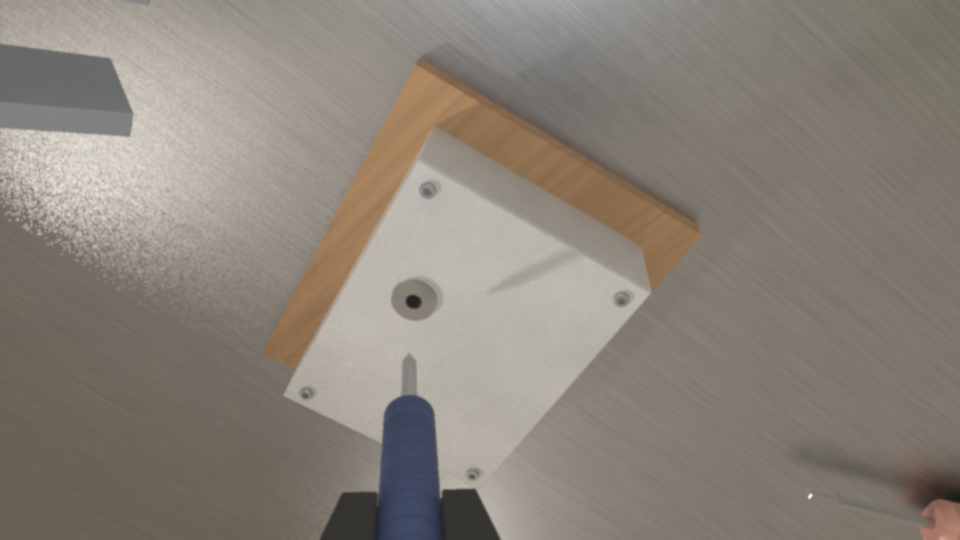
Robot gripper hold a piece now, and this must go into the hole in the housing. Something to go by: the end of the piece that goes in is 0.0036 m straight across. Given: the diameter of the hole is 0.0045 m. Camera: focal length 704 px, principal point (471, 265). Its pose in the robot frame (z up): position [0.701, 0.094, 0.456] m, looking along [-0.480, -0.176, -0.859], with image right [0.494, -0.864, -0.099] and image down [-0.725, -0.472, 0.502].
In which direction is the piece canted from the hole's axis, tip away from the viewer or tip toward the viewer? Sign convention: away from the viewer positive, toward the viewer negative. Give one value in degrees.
15.0
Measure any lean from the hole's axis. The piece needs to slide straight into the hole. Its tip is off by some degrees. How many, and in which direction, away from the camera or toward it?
15.0 degrees, away from the camera.
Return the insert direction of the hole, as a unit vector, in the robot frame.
[0.00, 0.00, -1.00]
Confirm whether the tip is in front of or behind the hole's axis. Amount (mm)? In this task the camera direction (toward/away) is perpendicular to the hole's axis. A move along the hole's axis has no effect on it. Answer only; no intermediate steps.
Behind, 6.5 mm
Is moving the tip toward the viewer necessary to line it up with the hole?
Yes
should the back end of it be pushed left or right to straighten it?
left
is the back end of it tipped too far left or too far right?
right
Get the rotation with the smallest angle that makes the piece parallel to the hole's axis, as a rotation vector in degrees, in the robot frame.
[-3, -16, 0]
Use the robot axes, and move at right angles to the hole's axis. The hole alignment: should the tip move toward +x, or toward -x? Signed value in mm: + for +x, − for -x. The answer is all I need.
5.6
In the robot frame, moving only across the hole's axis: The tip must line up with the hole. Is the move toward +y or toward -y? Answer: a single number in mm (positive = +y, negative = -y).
4.2
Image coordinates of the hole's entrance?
(413, 301)
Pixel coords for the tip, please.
(409, 353)
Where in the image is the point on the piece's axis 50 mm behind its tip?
(409, 467)
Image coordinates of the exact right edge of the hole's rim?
(421, 304)
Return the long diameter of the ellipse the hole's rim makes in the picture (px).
17 px
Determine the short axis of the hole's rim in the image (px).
14 px
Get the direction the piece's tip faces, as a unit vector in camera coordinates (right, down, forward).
[-0.08, -0.30, 0.95]
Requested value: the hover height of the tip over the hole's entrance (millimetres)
13.3 mm
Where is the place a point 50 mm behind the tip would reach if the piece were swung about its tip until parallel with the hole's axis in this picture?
(363, 512)
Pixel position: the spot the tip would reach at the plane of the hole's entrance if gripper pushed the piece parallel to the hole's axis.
(417, 323)
